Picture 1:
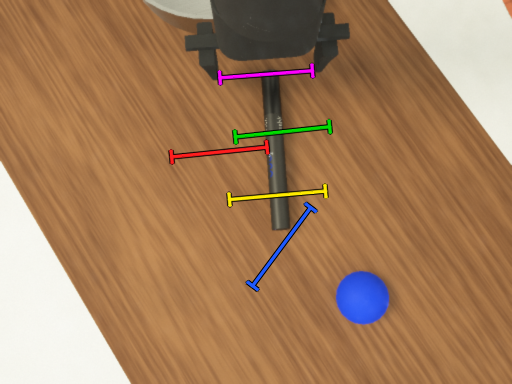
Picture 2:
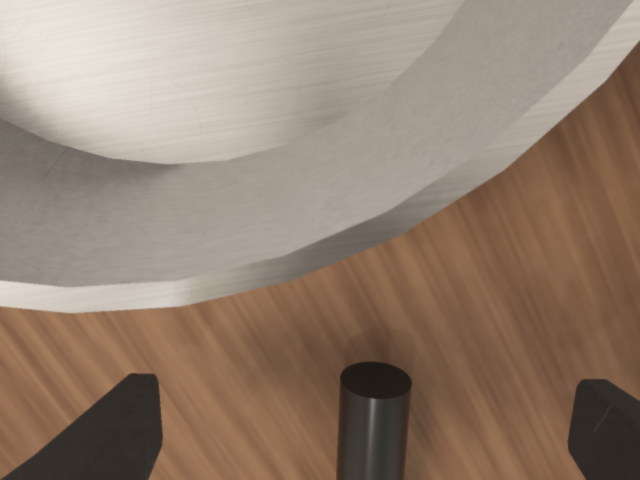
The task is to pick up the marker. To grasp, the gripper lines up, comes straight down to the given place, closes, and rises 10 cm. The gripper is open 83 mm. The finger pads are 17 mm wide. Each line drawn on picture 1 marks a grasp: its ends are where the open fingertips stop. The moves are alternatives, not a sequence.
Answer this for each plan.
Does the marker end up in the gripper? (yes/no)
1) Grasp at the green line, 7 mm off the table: yes
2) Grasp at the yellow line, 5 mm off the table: yes
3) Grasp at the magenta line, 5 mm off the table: yes
